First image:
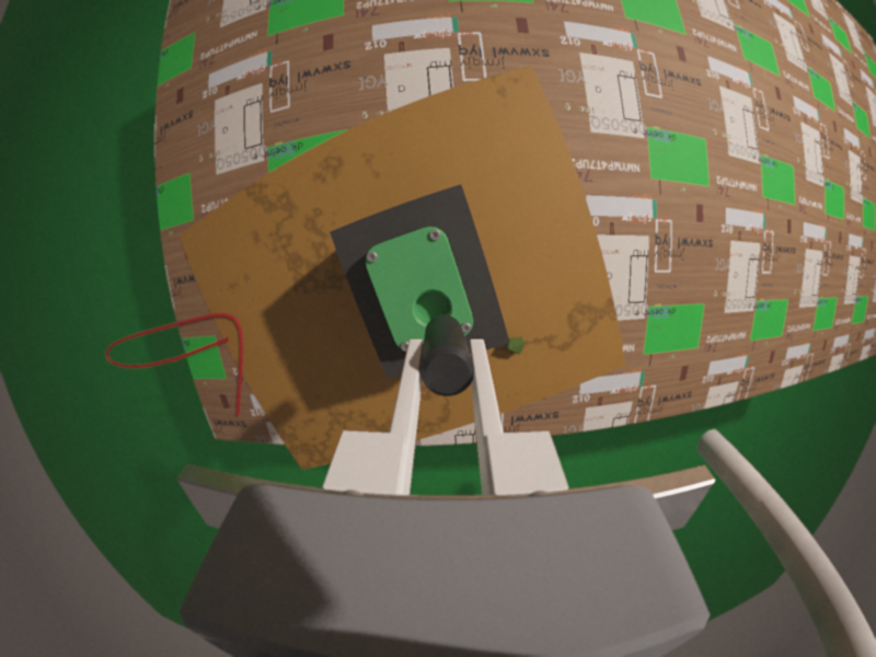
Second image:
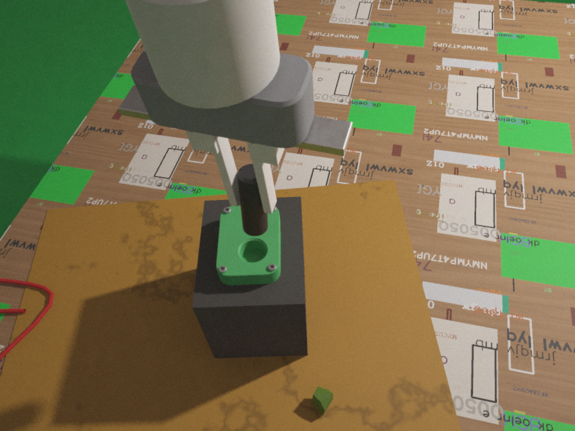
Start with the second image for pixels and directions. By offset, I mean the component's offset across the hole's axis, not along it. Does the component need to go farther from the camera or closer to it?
Farther from the camera, by 5.3 mm.

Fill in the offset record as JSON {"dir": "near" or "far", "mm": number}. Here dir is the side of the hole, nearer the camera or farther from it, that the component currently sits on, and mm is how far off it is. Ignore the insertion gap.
{"dir": "near", "mm": 5.3}

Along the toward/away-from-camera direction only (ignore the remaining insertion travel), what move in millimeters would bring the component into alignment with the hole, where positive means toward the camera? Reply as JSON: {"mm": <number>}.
{"mm": -5.3}

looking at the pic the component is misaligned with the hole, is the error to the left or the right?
to the right

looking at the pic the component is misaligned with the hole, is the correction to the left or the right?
to the left

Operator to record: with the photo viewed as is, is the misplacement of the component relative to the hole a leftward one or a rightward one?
Rightward

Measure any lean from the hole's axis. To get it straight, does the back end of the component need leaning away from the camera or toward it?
Toward the camera

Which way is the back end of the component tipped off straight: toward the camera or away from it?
The back end is tipped away from the camera.

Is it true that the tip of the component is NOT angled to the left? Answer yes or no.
no

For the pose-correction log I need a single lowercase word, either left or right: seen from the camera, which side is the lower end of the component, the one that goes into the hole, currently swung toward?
left

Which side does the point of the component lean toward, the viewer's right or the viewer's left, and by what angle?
The viewer's left, 4°
